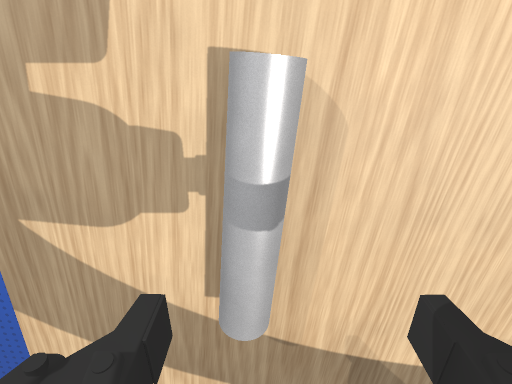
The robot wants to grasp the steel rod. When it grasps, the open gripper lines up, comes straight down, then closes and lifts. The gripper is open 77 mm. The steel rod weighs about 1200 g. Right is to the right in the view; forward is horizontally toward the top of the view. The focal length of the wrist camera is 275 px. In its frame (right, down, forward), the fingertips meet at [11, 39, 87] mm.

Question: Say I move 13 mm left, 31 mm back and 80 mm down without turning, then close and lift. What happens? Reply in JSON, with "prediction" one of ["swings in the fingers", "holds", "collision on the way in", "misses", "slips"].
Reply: {"prediction": "swings in the fingers"}

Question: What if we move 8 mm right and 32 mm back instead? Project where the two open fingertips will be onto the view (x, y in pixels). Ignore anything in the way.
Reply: [203, 379] and [415, 381]

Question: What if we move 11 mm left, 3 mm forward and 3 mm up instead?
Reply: [131, 314] and [384, 315]

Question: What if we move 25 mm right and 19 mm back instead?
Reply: [247, 355] and [472, 356]

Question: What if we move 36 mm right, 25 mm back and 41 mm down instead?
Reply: [274, 285] and [432, 286]

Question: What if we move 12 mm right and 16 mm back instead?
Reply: [209, 349] and [436, 350]

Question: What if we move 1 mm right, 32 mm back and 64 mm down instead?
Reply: [210, 265] and [344, 265]

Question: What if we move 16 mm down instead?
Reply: [182, 280] and [390, 280]

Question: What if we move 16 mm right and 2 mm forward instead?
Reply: [217, 311] and [464, 312]
